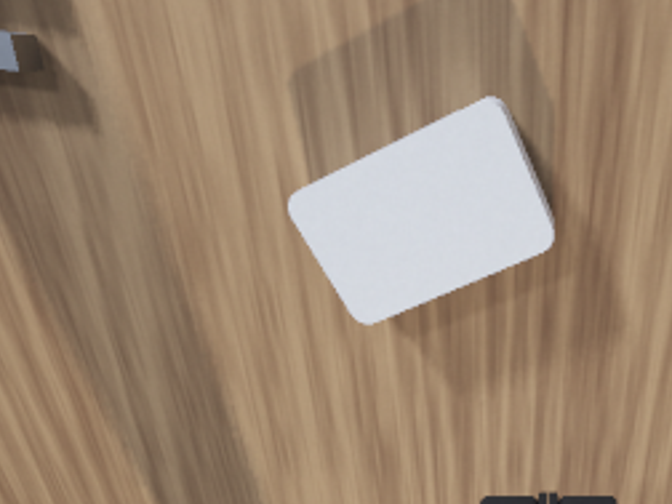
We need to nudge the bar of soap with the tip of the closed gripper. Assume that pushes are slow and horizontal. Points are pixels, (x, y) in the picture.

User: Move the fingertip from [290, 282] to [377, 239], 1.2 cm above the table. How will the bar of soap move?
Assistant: It slides along with almost no turn.
